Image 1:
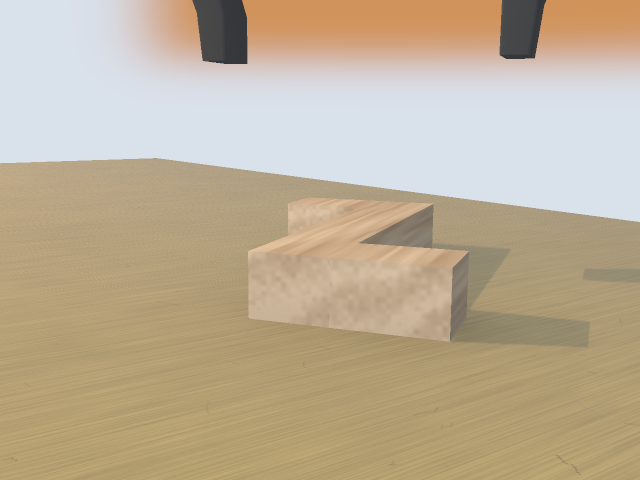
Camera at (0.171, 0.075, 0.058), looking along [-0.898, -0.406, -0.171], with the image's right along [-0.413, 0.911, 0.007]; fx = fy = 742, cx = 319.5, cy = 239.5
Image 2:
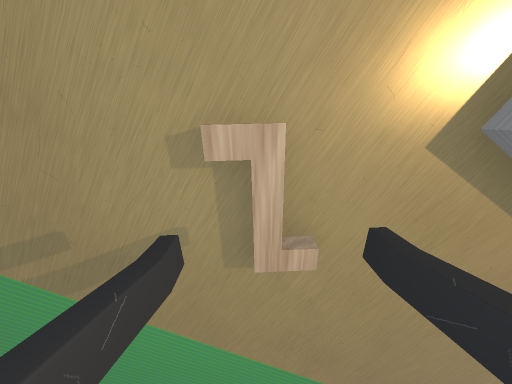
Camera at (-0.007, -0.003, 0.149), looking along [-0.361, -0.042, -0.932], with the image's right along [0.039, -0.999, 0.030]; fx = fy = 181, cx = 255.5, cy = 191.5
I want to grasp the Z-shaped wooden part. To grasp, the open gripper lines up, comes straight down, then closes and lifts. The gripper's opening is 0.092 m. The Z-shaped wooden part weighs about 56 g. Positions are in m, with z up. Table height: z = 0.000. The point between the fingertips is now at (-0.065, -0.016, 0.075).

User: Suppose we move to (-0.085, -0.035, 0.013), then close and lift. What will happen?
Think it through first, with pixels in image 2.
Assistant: Open fingertips: (231, 222) and (337, 218)
Their height above the table: 0.013 m
Way in: clear.
The fingers overlap it by 0.007 m from their tips.
Width at the pads: 0.025 m
Once gripped, the pads press on it head-on.
Weight: about 56 g
Center of mass: (266, 204), 0.014 m horizontally from the middle of where it's gripped
The pads can hold that.
Answer: It's held firmly, and lifts cleanly.
